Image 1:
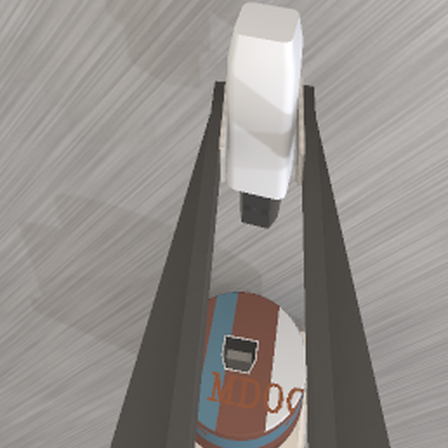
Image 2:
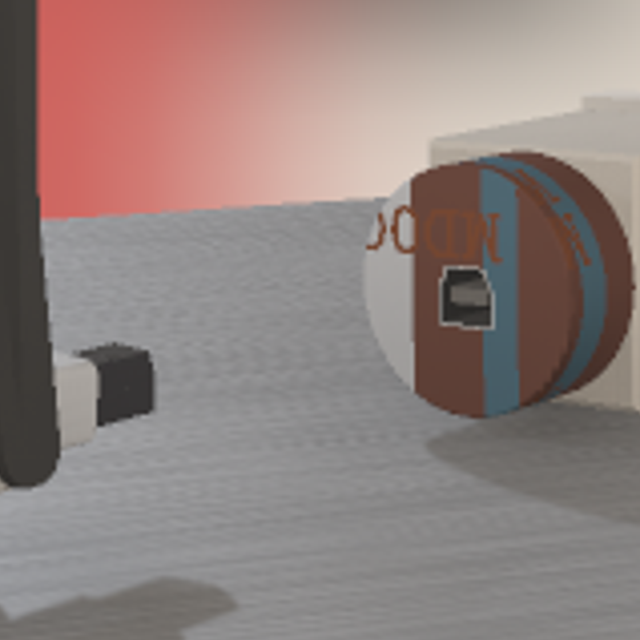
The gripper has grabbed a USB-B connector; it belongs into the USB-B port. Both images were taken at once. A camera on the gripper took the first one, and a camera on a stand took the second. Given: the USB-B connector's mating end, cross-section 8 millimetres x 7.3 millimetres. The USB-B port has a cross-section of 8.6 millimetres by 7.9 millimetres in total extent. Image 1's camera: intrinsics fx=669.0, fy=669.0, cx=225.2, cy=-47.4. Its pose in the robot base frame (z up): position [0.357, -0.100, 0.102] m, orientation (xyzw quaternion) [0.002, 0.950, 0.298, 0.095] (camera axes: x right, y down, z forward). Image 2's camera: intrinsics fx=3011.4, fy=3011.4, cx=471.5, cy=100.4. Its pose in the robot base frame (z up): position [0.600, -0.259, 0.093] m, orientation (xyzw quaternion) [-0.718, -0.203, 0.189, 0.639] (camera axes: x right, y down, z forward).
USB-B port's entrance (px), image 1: (239, 354)
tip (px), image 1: (259, 211)
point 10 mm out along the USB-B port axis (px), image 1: (239, 335)
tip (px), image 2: (132, 375)
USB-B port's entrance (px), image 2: (465, 297)
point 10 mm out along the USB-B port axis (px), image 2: (422, 308)
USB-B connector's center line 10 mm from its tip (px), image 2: (75, 390)
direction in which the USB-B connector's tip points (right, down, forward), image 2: [0.58, -0.10, 0.81]
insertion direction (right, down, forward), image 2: [0.58, -0.10, 0.81]
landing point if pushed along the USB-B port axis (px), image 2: (442, 295)
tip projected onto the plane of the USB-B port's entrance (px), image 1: (254, 356)

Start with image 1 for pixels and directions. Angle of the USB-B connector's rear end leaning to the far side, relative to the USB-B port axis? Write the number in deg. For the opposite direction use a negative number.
0

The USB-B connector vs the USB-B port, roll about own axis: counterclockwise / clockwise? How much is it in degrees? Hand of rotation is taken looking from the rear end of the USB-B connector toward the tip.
clockwise, 5°

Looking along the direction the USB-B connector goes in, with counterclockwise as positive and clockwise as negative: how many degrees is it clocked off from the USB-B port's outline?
-5°
